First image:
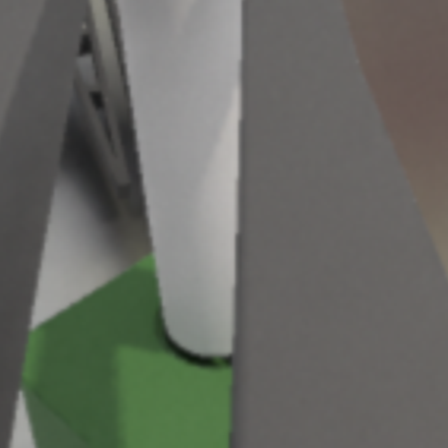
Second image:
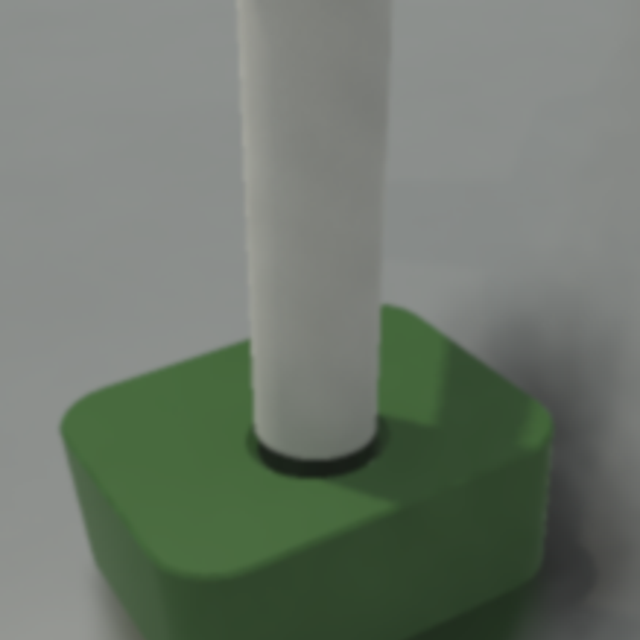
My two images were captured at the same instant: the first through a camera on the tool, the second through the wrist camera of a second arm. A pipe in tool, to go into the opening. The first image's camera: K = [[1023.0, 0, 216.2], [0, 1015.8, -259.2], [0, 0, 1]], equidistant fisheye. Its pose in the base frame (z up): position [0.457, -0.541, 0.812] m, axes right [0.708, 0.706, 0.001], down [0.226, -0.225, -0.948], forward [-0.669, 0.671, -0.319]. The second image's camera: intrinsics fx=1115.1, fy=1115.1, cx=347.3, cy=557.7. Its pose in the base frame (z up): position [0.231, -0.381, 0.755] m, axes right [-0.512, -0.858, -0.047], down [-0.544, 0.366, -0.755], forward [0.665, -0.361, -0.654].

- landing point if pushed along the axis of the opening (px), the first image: [216, 323]
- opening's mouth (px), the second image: [317, 436]
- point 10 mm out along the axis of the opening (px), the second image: [313, 383]
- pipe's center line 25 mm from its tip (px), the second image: [315, 281]
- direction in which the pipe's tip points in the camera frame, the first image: [0.06, 0.94, 0.34]
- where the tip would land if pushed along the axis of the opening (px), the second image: [316, 435]
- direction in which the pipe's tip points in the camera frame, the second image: [-0.02, 0.76, 0.65]
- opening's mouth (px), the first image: [215, 323]
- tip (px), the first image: [216, 315]
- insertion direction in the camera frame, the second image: [0.05, 0.76, 0.65]
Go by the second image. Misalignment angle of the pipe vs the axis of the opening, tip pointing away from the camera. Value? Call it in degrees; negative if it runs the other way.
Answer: -0.3
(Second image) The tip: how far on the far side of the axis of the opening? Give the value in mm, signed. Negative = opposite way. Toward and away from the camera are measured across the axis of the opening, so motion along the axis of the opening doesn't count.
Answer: 0
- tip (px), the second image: [315, 424]
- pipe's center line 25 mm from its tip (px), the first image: [207, 232]
